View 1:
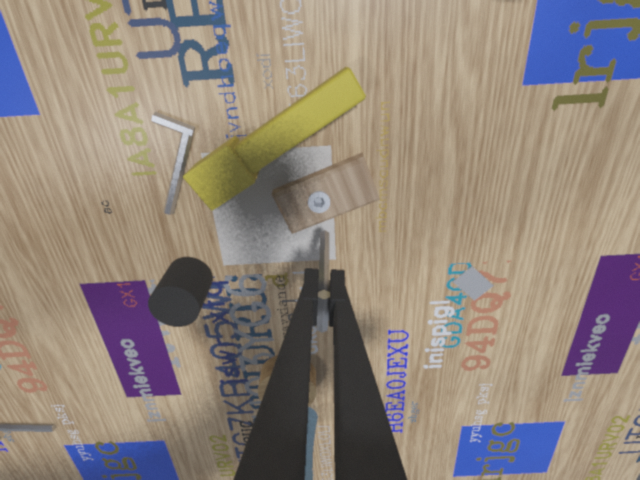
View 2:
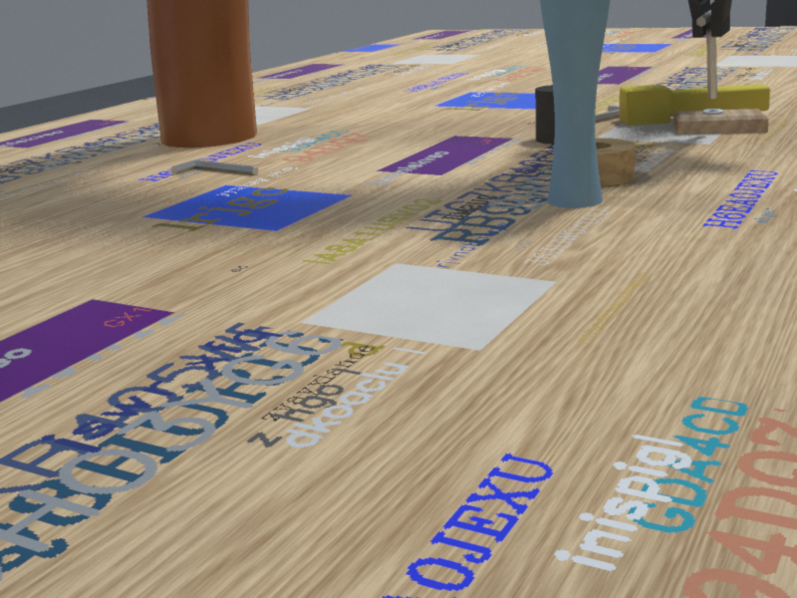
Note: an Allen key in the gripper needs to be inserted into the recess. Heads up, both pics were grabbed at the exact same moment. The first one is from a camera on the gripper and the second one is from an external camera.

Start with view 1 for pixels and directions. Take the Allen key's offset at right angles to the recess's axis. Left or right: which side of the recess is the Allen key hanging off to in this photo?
right
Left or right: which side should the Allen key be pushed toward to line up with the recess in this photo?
left
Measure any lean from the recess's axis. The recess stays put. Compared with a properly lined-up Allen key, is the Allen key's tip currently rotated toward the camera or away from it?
The tip is rotated 7.0° toward the camera.
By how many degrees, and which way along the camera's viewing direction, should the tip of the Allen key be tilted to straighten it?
7.0° away from the camera
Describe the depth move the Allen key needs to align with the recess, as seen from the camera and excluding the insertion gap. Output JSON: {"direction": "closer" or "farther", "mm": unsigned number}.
{"direction": "closer", "mm": 13.8}
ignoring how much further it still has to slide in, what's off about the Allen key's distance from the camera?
it's too far
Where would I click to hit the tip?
(324, 234)
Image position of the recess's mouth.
(319, 202)
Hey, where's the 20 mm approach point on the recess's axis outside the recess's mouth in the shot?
(319, 218)
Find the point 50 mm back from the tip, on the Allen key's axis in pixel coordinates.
(323, 301)
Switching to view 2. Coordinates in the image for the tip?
(712, 98)
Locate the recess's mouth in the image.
(713, 110)
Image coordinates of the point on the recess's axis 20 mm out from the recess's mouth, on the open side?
(714, 77)
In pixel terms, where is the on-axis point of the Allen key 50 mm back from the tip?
(710, 12)
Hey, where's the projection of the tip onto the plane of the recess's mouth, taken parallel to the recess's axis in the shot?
(711, 114)
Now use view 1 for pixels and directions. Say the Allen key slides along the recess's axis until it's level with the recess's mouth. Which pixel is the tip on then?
(324, 226)
